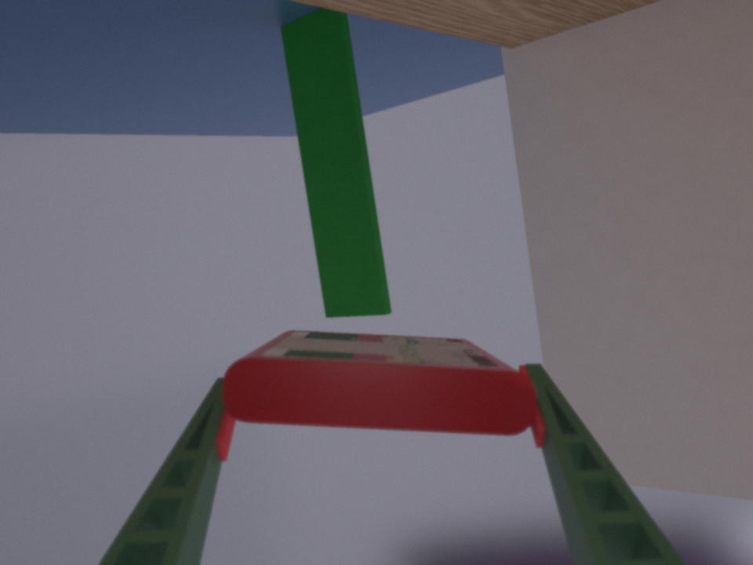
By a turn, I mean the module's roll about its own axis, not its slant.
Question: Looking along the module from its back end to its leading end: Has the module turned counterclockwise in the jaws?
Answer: no
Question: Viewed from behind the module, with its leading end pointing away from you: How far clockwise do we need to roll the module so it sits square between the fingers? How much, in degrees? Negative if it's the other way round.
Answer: -6
